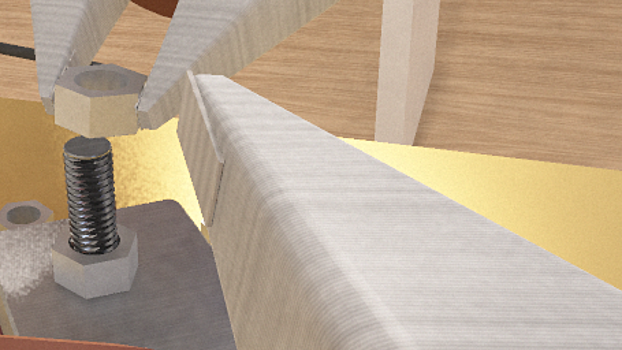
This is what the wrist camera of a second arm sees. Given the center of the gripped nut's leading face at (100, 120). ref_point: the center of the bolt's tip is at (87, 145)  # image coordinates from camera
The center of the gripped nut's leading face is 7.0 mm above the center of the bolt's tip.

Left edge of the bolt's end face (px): (63, 146)
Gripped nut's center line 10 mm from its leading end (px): (101, 80)
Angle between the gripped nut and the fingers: 63.1°
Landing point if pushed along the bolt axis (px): (102, 146)
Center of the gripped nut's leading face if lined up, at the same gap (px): (85, 119)

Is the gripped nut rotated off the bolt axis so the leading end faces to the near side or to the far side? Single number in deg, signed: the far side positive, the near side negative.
-2.4

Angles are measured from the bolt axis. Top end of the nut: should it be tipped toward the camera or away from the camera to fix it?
toward

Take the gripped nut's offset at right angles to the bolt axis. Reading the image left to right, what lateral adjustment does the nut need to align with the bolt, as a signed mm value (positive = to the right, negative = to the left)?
-3.6 mm

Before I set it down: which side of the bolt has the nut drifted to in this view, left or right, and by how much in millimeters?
Right, 3.6 millimeters
